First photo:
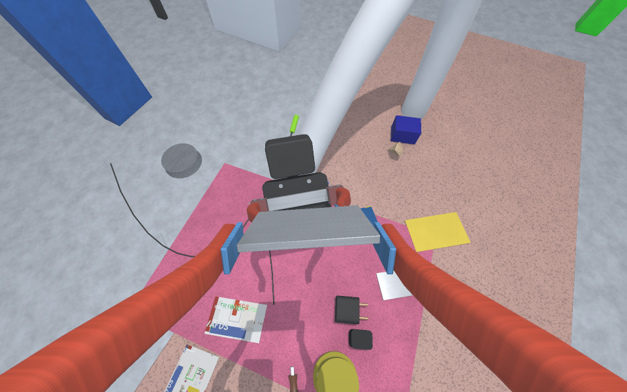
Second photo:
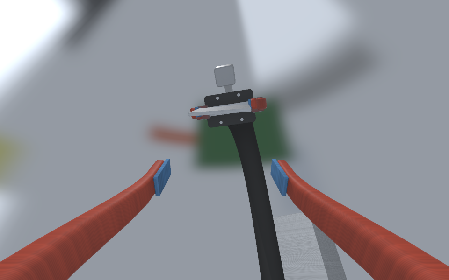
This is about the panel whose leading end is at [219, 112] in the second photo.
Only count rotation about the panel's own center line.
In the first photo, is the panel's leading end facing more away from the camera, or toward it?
away
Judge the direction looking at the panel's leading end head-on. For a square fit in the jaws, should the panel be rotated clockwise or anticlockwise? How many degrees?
anticlockwise, 4°
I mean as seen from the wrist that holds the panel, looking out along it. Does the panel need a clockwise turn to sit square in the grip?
yes
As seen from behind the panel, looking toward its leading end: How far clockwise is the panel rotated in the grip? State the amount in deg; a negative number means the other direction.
-4
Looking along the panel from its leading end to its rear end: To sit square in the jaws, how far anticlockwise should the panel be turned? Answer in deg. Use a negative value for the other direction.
4
